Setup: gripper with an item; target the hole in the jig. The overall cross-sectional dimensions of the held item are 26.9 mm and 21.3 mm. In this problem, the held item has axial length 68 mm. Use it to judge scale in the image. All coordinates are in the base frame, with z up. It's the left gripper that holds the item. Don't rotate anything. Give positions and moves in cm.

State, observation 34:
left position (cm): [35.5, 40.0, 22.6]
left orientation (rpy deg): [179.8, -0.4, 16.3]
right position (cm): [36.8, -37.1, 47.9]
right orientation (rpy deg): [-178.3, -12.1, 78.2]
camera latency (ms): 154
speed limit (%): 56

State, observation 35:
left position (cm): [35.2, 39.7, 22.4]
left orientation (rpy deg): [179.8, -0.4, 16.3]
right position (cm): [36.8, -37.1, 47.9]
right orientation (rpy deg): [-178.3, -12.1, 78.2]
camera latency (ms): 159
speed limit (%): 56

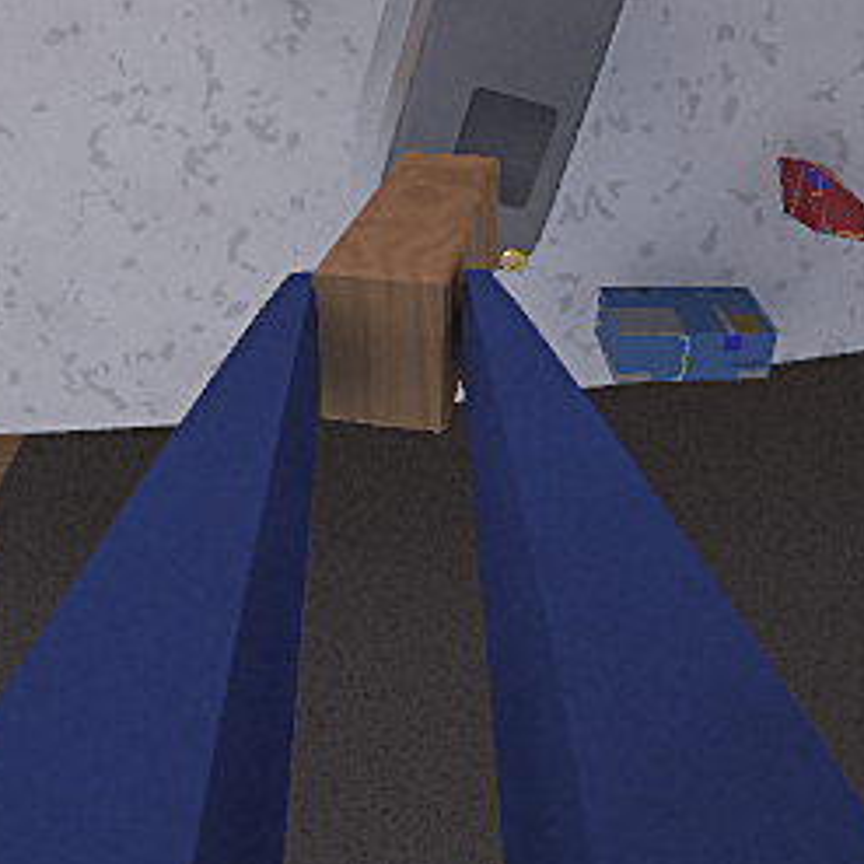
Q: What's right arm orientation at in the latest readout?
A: [-178.3, -12.1, 78.2]
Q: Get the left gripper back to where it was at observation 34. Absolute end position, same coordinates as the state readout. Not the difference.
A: [35.5, 40.0, 22.6]
